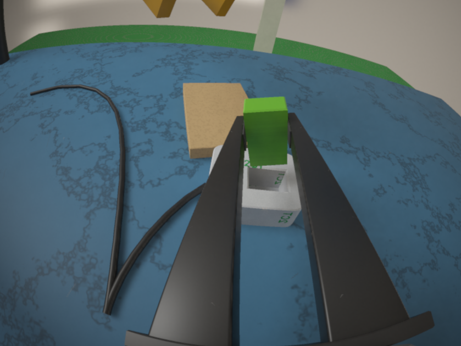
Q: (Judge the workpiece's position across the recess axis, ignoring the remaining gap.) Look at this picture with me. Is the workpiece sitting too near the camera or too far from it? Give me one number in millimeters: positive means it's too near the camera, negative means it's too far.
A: -1.5 mm
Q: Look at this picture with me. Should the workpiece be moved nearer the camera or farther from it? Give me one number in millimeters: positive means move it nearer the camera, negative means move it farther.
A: +1.5 mm
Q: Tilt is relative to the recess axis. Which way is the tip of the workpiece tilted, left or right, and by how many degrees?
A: Right, 15 degrees
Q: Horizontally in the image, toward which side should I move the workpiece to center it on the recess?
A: The right.
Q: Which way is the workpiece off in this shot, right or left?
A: It's off to the left.
